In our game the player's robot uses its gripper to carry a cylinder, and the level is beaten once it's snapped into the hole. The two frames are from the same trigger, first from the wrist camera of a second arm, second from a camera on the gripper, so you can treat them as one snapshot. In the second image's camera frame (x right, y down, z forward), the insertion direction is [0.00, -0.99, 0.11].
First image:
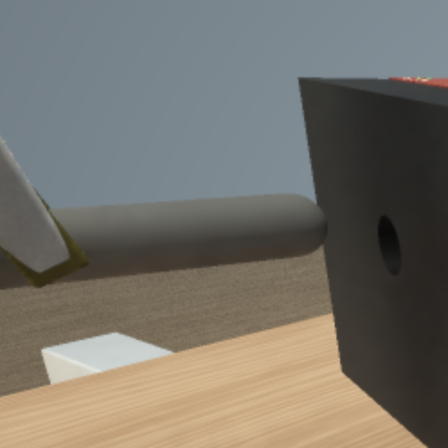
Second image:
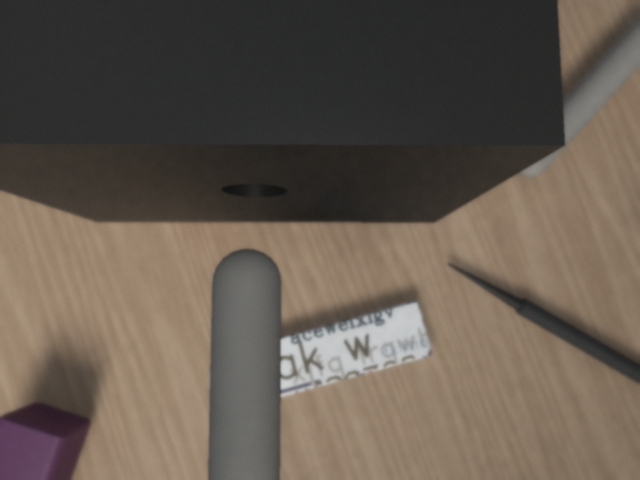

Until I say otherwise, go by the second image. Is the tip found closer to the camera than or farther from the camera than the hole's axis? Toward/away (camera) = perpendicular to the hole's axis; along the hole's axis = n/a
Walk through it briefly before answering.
The second image: tip at (247, 249), hole at (254, 190)
The first image: tip at (325, 222), hole at (389, 245)
Let g be the gap along the axis, d the offset away from the second image's camera, and s the offset to the right in the second image
s ≈ -1.4 mm
In the second image it looks 12.7 mm out along the axis: 0.98 g + 0.2 d = 12.7
In the first image it looks -7.0 mm across the axis (down is positive): 0.94 d + 0.34 s = -7.0
Solving: g = 14.4 mm, d = -6.9 mm
=> Closer
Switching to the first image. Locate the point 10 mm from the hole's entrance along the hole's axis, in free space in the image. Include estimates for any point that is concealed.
(348, 249)
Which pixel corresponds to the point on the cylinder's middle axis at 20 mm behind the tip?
(233, 230)
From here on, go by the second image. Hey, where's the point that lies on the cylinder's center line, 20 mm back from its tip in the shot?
(246, 342)
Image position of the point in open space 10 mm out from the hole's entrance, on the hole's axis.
(254, 233)
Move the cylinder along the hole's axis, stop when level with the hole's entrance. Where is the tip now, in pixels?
(248, 184)
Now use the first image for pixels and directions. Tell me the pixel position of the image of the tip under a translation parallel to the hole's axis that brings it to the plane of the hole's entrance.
(385, 217)
